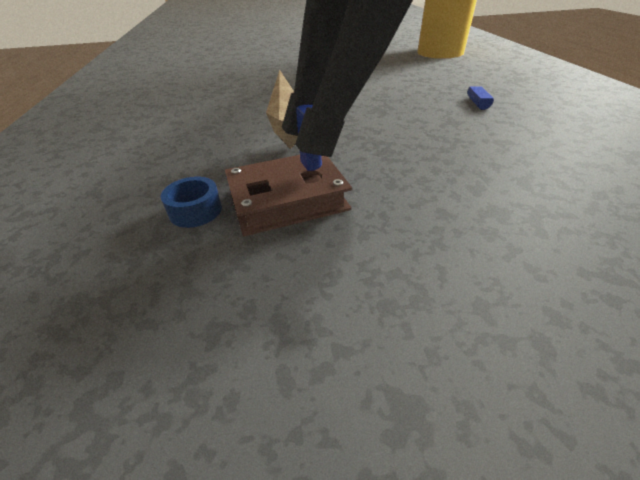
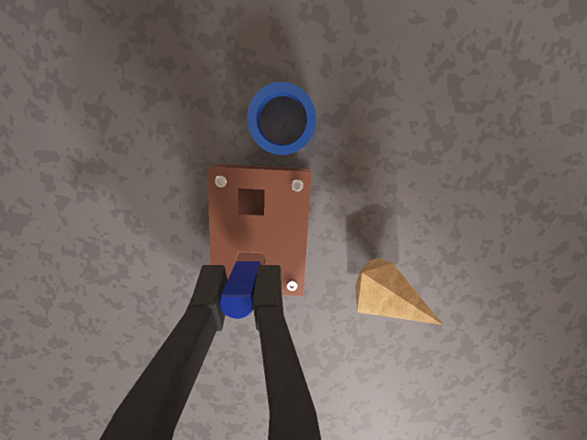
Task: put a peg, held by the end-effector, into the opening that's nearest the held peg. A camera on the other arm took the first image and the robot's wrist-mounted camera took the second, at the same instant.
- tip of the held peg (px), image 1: (310, 165)
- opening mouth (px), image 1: (309, 176)
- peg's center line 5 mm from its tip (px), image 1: (309, 156)
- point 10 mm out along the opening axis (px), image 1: (308, 159)
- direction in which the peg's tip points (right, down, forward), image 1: [0.03, 0.74, 0.67]
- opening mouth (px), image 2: (250, 260)
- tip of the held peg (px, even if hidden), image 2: (248, 268)
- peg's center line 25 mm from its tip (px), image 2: (238, 299)
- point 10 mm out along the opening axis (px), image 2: (247, 270)
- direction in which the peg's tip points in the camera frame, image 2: [0.00, -0.28, 0.96]
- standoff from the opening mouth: 6.2 mm
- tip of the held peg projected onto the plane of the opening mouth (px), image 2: (250, 262)
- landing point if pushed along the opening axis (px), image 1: (310, 176)
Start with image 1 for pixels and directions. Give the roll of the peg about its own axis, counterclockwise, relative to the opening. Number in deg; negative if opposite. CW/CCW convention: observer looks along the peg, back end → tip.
3
